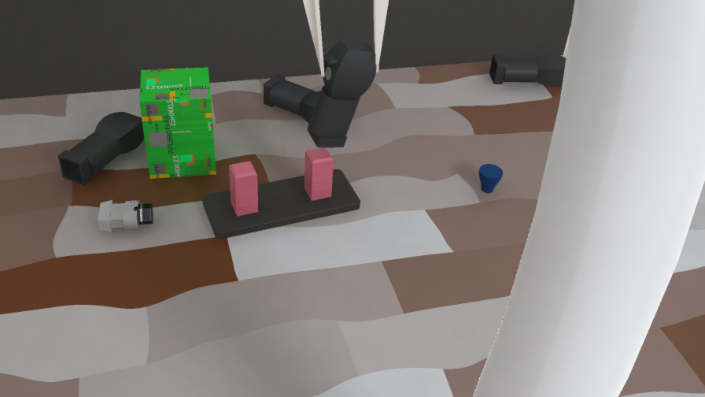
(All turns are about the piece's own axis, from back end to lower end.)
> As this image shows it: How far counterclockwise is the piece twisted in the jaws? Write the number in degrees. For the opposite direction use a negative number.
19
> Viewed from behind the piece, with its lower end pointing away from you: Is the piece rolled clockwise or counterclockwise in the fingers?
Counterclockwise
